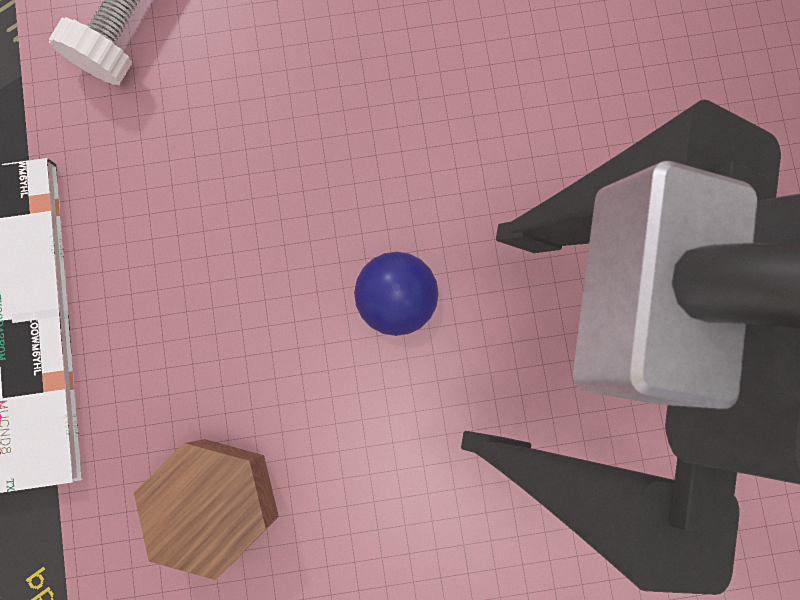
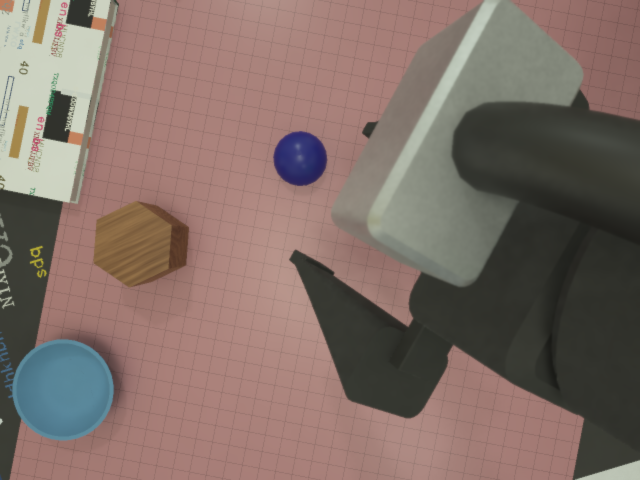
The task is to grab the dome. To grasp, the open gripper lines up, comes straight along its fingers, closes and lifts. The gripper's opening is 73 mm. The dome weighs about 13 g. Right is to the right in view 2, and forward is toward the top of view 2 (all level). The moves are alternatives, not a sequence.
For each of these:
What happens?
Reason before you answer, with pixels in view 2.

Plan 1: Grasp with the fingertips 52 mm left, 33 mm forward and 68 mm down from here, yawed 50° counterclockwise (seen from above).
Open fingertips: (248, 118) and (283, 211)
Their height above the table: 28 mm
Way in: clear.
Between the pads: nothing. They close 9 mm to the side of it.
Answer: The fingers miss it, and close on air.

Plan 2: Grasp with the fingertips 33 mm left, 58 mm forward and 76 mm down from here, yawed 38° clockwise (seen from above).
Open fingertips: (247, 152) and (336, 116)
Their height above the table: 20 mm
Way in: clear.
The fingers overlap it by 7 mm from their tips.
They meet a corner or a slope.
That's too steep for friction to hold.
Answer: It slips out of the fingers as they lift.
